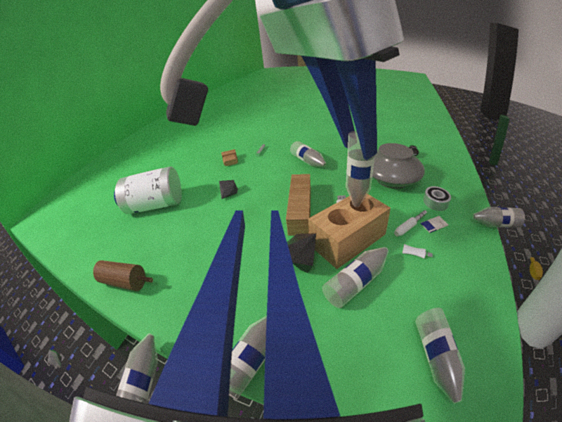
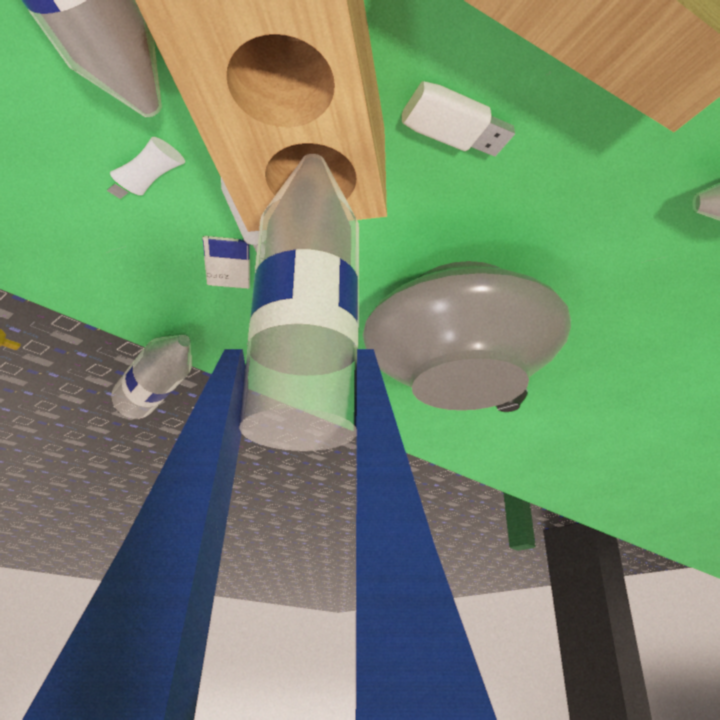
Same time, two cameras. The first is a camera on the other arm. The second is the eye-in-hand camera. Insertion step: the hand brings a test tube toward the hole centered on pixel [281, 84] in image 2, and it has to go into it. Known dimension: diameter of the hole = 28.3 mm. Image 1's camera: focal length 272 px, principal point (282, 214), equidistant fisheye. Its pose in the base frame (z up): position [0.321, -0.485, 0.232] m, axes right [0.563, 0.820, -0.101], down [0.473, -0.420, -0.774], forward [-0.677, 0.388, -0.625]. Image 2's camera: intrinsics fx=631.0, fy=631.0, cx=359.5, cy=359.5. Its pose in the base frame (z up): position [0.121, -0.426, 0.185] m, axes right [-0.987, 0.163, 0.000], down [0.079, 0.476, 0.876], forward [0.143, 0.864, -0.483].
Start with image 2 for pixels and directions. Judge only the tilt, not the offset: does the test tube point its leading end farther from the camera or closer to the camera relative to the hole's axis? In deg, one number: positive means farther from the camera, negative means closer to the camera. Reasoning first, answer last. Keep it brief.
Leading end at (313, 162)
50 mm back along its center line: (305, 303)
If it were straight, that would be at (306, 300)
The difference has a component of 2.7 px farther from the camera
At about 2.14 px/mm, that's 2.7 / 2.14 = 1.3 mm
Its rear end leans asin(1.3 / 50) = 1° that way, so its leading end points closer to the camera
So: -1
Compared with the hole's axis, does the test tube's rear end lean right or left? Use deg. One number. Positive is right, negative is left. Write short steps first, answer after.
Leading end at (313, 162)
50 mm back along its center line: (305, 303)
If it were straight, that would be at (306, 300)
The difference has a component of 0.6 px left
At about 3.82 px/mm, that's 0.6 / 3.82 = 0.2 mm
Its rear end leans asin(0.2 / 50) = 0° that way
So: 0
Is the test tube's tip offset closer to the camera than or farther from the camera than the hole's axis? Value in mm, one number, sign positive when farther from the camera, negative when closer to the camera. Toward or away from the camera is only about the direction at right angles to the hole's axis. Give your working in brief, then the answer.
Image 2: leading end at (313, 162), hole at (281, 84)
Image 1: leading end at (356, 205), hole at (340, 216)
Let g be the gap along the axis, d the offset away from image 2's camera, and s the offset to the right in image 2
s ≈ 10.4 mm
In image 2 it looks 20.0 mm out along the axis: 0.62 g + 0.79 d - 0.04 s = 20.0
In image 1 it looks 17.8 mm across the axis (right is positive): 0.88 d - 0.47 s = 17.8
Solving: g = 0.1 mm, d = 25.8 mm
So: +25.8
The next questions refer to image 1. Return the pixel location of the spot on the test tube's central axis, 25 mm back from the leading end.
(358, 187)
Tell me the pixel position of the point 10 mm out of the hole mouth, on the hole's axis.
(340, 209)
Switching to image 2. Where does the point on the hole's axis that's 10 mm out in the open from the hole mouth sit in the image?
(278, 110)
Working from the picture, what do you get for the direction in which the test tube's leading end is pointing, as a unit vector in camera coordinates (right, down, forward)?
[0.01, -0.89, 0.46]
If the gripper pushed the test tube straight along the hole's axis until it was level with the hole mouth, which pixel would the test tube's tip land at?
(313, 161)
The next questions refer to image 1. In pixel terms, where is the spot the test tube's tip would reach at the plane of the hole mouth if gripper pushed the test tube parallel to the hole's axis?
(356, 205)
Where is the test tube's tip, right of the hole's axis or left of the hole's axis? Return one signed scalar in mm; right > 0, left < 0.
+17.0
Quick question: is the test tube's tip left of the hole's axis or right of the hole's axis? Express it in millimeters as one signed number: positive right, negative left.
+17.0
